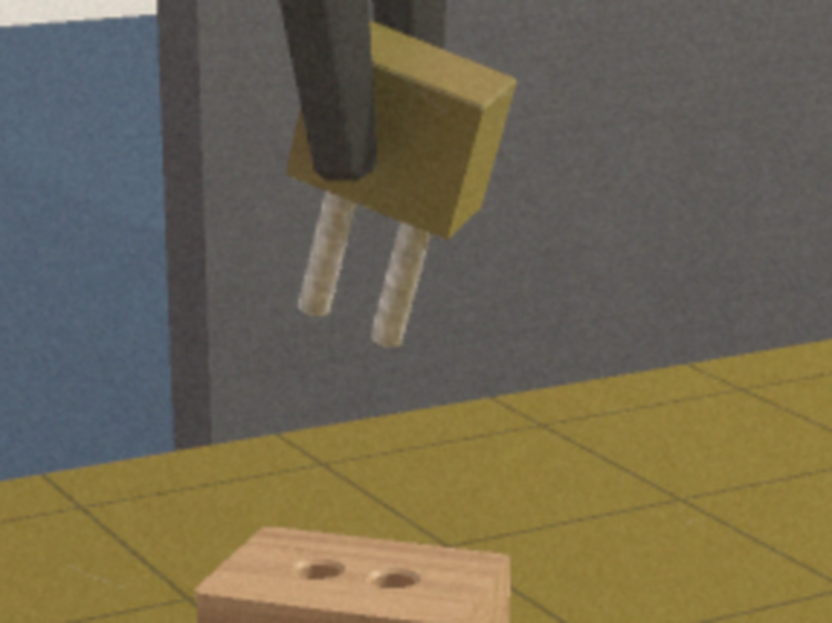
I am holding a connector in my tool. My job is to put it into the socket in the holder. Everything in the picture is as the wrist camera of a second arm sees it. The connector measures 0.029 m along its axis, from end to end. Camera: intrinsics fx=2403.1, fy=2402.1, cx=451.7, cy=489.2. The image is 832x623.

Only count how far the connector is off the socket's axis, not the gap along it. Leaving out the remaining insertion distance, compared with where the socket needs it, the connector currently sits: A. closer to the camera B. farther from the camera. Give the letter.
B

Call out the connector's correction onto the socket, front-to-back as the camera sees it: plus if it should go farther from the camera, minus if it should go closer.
-4.6 mm

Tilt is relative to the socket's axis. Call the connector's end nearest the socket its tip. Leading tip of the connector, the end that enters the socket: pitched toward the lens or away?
Away

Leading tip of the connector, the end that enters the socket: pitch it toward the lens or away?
Toward the lens

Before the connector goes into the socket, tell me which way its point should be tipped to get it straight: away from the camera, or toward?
Toward

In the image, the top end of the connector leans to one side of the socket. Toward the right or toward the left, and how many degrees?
Toward the right, 13°
